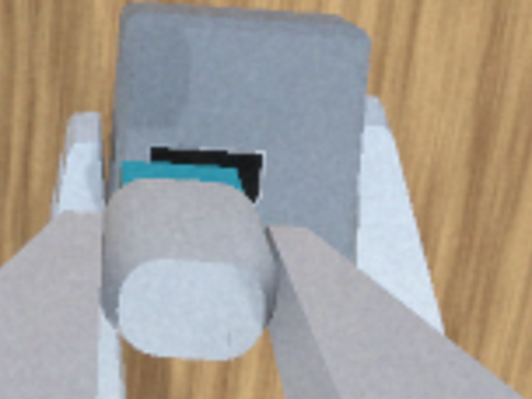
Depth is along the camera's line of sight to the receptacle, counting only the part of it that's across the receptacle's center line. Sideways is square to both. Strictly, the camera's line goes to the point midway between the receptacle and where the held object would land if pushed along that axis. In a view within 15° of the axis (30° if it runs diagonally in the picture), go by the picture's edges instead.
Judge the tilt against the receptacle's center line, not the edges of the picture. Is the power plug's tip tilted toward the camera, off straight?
Yes.
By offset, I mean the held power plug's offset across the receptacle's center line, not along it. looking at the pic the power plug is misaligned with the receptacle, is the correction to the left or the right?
to the right
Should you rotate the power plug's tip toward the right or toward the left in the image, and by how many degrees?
Toward the left, 4°
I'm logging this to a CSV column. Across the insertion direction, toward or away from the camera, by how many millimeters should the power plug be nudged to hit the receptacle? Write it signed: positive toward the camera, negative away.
-2
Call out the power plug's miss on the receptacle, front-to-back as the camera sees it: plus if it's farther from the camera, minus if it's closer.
-2 mm
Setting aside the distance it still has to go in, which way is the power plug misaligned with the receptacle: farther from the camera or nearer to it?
Nearer
